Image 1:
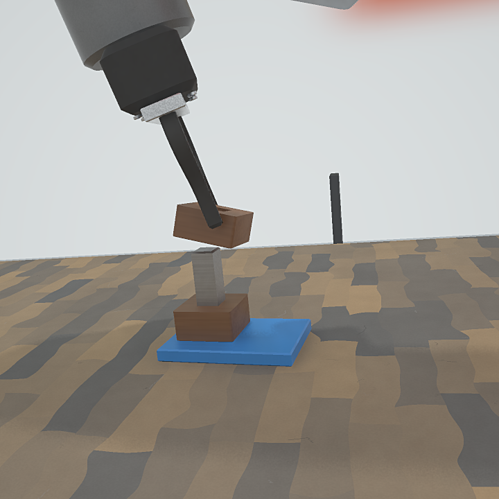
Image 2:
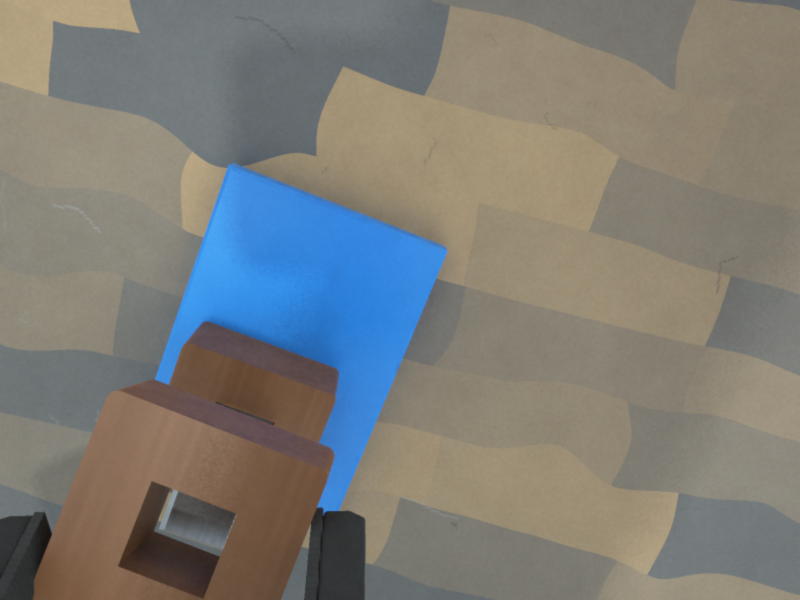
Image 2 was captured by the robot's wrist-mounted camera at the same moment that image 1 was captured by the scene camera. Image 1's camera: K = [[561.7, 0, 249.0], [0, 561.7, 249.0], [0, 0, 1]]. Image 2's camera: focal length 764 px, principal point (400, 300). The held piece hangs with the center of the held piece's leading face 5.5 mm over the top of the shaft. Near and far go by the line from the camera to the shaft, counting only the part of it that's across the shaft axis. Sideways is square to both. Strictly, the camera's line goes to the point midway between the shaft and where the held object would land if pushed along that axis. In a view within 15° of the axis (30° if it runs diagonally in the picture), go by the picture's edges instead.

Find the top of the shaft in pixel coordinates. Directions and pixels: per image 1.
(205, 249)

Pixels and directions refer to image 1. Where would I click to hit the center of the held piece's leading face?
(212, 238)

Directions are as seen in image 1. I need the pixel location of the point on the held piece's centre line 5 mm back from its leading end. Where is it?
(213, 229)

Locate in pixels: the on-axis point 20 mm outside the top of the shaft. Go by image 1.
(201, 212)

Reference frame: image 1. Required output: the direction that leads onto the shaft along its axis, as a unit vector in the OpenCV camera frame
[0.09, 0.97, 0.21]

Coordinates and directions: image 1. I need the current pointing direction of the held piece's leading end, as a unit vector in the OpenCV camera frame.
[-0.16, 0.97, 0.18]

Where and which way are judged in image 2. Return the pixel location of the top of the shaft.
(203, 513)

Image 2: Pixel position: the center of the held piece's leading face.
(205, 508)

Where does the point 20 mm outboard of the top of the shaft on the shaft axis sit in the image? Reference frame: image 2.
(171, 586)

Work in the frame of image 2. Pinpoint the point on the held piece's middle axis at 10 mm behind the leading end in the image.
(189, 526)

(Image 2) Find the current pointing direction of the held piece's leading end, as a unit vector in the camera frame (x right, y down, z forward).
[-0.02, 0.01, 1.00]

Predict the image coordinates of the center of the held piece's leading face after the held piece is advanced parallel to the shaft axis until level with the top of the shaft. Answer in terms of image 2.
(212, 491)

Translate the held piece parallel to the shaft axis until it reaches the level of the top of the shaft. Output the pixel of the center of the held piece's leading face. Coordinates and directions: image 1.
(213, 249)

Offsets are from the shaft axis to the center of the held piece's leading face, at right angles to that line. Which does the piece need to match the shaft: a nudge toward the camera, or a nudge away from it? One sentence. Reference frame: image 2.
It needs a nudge away from the camera.

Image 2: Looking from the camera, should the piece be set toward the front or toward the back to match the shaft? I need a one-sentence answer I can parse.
It should be set toward the back.

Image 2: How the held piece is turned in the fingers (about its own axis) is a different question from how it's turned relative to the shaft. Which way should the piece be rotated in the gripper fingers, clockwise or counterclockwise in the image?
Counterclockwise

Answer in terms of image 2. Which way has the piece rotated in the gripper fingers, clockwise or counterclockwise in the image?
Clockwise

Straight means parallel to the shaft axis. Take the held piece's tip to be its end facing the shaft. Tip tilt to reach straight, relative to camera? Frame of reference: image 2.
13° toward the camera.

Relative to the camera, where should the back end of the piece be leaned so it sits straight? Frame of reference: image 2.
Away from the camera

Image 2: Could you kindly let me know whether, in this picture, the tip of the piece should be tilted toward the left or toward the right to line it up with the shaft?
The tip should be tilted toward the left.
